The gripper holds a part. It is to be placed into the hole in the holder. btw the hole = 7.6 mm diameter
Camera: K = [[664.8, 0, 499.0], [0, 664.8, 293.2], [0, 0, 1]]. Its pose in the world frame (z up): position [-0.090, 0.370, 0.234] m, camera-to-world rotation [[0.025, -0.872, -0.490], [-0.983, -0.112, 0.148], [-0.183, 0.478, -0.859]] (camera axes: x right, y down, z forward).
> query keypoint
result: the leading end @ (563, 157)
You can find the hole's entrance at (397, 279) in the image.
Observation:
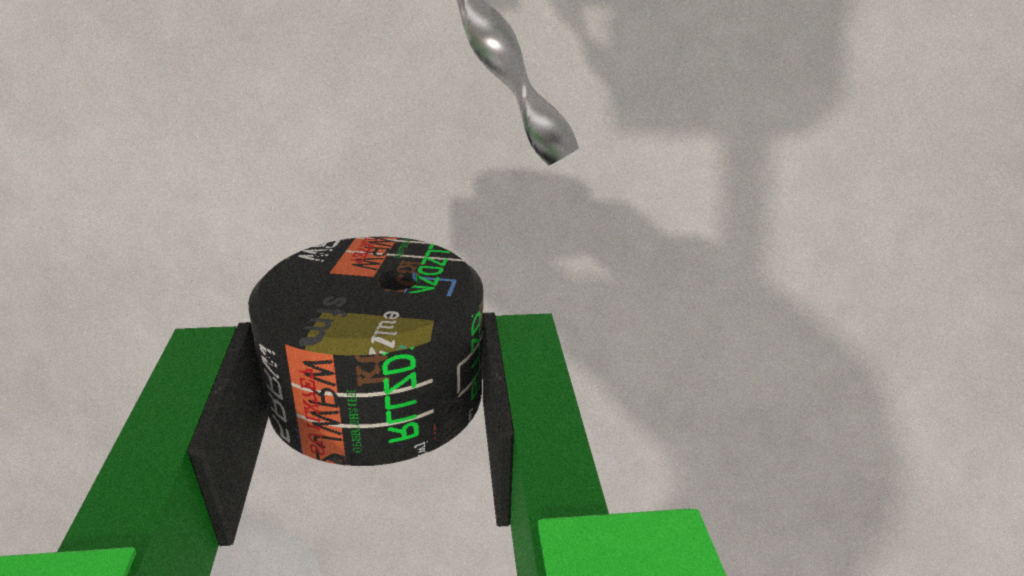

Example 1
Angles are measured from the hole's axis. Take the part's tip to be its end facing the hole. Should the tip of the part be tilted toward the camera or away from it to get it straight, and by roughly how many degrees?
Away from the camera, 17°

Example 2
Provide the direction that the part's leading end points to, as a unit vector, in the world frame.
[-0.80, -0.59, 0.12]

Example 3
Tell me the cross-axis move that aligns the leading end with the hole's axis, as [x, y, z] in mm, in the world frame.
[0.0, 27.0, 9.1]

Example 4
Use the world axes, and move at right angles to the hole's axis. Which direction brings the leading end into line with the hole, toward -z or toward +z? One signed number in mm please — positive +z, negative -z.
9

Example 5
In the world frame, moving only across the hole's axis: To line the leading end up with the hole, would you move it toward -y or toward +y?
+y

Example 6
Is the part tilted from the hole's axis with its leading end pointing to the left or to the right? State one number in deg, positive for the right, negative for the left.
33

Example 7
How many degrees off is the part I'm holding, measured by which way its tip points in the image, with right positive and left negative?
33°

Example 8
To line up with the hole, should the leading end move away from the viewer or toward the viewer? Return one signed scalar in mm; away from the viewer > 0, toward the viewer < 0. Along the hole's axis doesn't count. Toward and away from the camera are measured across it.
-3

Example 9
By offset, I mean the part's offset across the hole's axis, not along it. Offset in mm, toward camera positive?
-3 mm
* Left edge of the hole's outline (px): (376, 279)
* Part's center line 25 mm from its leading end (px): (482, 22)
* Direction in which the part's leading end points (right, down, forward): [0.54, 0.82, 0.20]
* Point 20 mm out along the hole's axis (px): (391, 171)
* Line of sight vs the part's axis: 85 deg
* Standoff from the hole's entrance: 22 mm
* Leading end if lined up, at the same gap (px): (390, 160)
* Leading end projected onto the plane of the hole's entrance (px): (554, 272)
